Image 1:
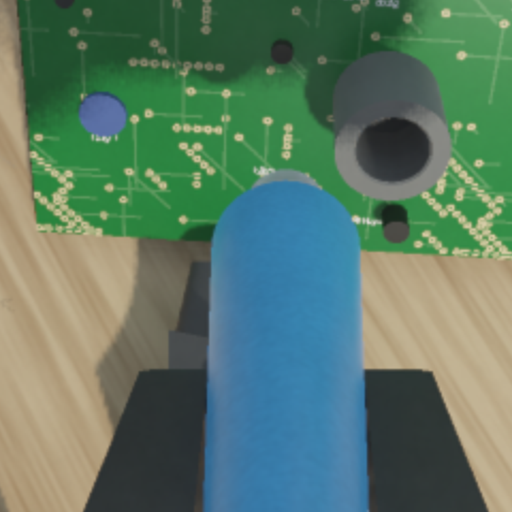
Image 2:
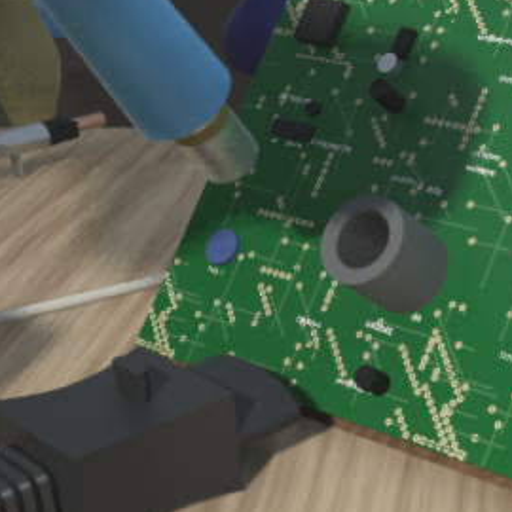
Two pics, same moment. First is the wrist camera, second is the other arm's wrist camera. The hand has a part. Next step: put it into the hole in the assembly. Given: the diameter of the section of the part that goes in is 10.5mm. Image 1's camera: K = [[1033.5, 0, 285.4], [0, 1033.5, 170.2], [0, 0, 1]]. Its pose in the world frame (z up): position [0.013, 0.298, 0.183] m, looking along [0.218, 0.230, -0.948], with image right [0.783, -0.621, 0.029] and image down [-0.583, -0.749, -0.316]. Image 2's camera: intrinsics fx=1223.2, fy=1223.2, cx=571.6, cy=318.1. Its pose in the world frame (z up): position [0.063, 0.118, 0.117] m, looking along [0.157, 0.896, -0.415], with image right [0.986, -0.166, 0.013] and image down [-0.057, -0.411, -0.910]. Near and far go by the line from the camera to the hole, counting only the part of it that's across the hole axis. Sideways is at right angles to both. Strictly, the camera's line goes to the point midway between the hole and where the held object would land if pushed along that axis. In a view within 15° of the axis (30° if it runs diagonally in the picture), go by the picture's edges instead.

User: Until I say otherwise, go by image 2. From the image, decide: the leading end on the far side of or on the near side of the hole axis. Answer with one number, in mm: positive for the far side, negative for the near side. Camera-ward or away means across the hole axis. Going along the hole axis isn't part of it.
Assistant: 15.8
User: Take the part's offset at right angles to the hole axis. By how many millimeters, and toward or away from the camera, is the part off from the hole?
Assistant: 15.8 mm away from the camera.
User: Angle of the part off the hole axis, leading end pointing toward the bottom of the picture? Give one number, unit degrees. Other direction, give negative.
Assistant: 14
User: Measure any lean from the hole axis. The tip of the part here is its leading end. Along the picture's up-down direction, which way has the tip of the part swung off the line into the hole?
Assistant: Downward
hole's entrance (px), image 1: (392, 151)
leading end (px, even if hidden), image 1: (285, 206)
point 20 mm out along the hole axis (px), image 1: (402, 229)
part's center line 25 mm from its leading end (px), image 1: (285, 284)
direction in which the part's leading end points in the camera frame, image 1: [0.00, -0.30, 0.95]
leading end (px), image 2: (231, 160)
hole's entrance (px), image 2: (361, 238)
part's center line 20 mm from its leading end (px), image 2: (166, 80)
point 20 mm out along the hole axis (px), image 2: (295, 193)
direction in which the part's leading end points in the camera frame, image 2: [0.29, 0.53, 0.79]
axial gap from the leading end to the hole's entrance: 20.5 mm
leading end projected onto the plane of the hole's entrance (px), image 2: (302, 208)
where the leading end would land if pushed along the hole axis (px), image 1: (288, 128)
